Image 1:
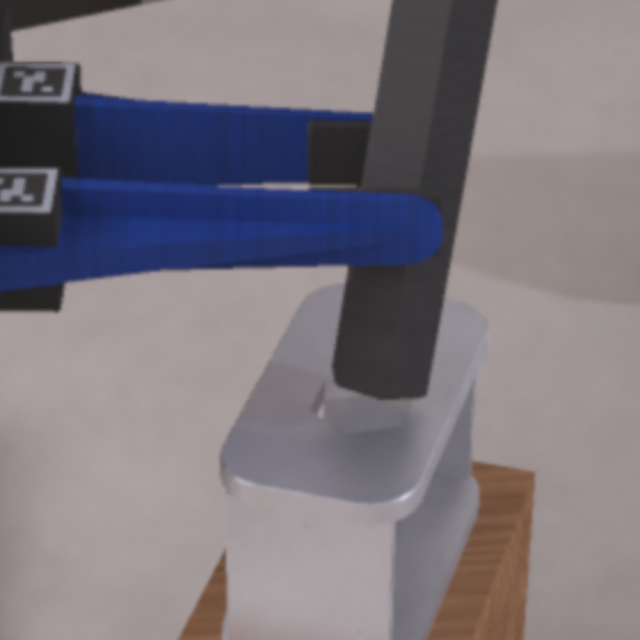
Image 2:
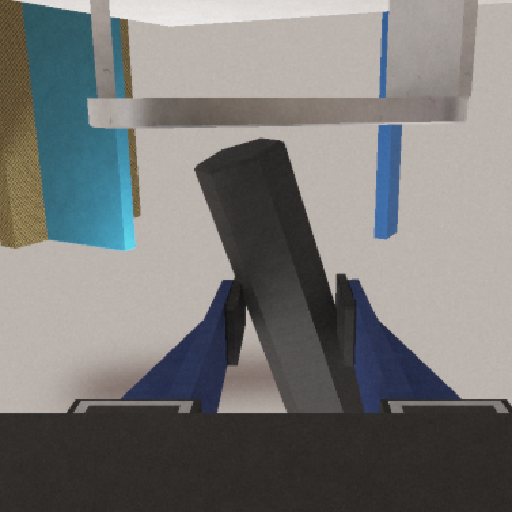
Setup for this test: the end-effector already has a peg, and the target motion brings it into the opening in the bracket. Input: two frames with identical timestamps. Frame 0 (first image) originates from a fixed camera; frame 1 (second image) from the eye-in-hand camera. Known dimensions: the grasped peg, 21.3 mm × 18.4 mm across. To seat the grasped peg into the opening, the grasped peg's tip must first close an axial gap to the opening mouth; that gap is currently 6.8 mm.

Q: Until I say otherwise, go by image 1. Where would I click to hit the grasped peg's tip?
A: x=378, y=384
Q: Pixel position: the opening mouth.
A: x=362, y=403
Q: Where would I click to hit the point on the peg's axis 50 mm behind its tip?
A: x=420, y=138
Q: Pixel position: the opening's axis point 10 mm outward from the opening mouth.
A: x=363, y=361
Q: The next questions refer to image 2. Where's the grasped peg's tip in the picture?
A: x=237, y=152
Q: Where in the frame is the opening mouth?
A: x=250, y=121
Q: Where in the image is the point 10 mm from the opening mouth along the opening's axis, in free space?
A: x=251, y=168
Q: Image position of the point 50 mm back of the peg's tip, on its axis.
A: x=301, y=337
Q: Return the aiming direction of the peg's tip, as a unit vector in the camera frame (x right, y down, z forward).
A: [-0.29, -0.88, -0.38]
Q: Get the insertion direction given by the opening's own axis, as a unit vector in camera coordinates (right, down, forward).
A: [0.00, -0.97, -0.25]
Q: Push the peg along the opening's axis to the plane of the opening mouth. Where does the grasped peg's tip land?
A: x=236, y=121
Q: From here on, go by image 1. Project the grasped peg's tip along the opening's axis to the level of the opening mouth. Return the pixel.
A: x=377, y=412
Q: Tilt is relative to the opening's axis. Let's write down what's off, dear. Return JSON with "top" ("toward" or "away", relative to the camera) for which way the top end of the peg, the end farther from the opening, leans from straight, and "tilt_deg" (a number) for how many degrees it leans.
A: {"top": "away", "tilt_deg": 17}
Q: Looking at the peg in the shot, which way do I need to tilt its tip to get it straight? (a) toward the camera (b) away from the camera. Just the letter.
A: b
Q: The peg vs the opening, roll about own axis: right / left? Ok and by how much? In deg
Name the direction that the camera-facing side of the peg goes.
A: Right, 18°
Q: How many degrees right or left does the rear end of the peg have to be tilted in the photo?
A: 8° left.
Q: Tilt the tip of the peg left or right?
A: Right
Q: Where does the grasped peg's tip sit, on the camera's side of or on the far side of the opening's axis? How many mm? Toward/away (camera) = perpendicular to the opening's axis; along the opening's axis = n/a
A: Camera's side, 3.2 mm
